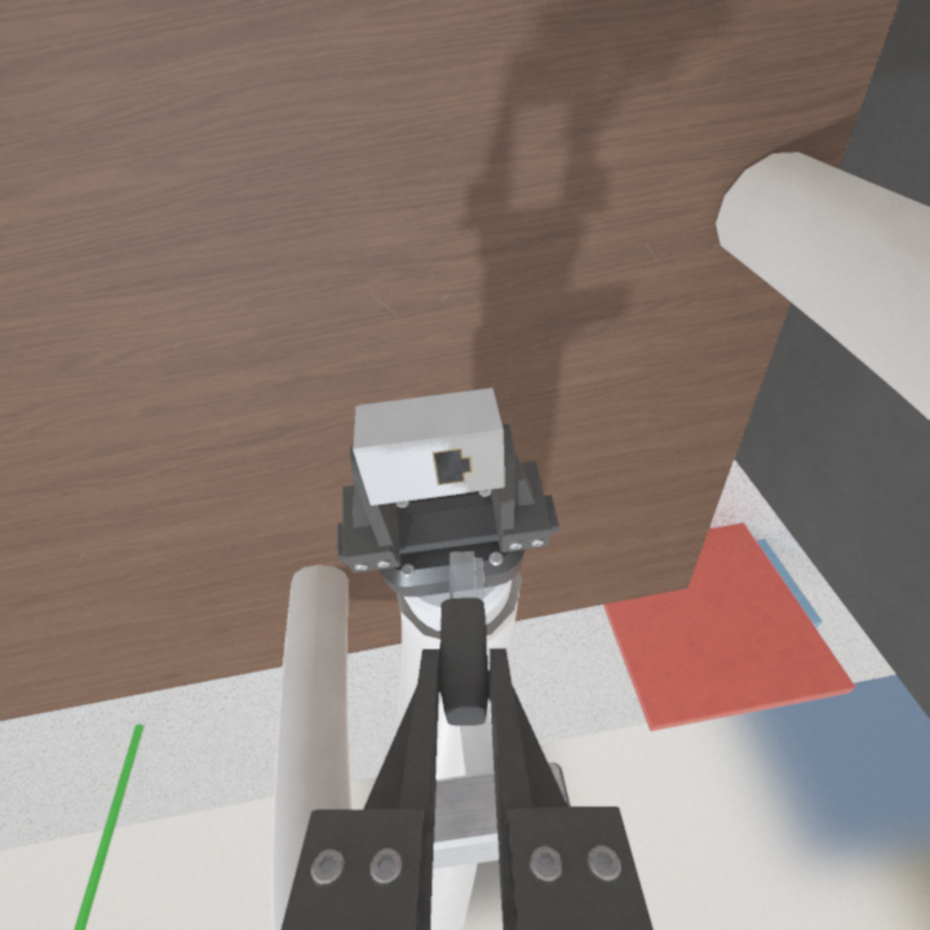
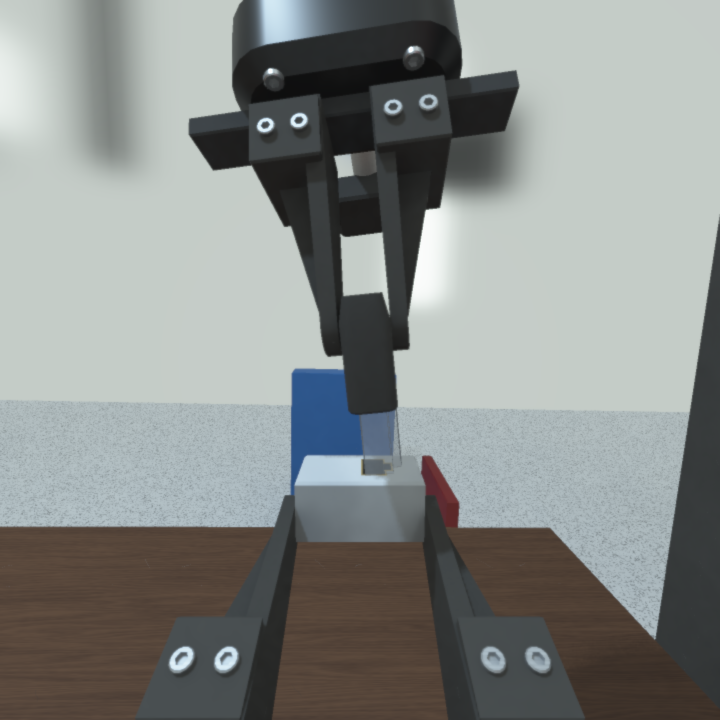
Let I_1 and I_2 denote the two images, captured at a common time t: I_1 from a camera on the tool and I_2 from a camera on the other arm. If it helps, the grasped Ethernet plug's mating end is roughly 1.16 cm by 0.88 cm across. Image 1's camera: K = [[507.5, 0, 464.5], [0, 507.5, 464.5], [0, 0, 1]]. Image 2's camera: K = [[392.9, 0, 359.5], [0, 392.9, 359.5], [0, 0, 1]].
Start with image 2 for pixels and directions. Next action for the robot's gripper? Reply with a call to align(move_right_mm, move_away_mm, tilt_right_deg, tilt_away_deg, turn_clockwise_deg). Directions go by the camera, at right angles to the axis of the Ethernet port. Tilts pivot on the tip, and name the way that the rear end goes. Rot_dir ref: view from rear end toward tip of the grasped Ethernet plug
align(-1.5, 27.0, 6, 0, 0)

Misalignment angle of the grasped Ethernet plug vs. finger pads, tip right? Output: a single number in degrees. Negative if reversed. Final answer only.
0
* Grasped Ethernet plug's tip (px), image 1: x=463, y=563
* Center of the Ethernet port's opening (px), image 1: x=449, y=467
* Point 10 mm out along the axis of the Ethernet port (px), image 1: x=452, y=495
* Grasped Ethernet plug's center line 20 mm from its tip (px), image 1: x=464, y=629
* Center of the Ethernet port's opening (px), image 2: x=373, y=466
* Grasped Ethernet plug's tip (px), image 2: x=378, y=465
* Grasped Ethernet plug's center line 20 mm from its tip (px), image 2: x=370, y=385
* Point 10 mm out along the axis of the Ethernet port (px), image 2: x=373, y=436
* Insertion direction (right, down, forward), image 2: [0.00, 0.99, 0.14]
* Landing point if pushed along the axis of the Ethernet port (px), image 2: x=378, y=510
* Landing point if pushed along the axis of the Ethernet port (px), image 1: x=459, y=530

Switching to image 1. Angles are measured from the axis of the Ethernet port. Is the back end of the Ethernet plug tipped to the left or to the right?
left

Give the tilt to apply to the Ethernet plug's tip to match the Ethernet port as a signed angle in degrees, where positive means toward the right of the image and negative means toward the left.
-6°
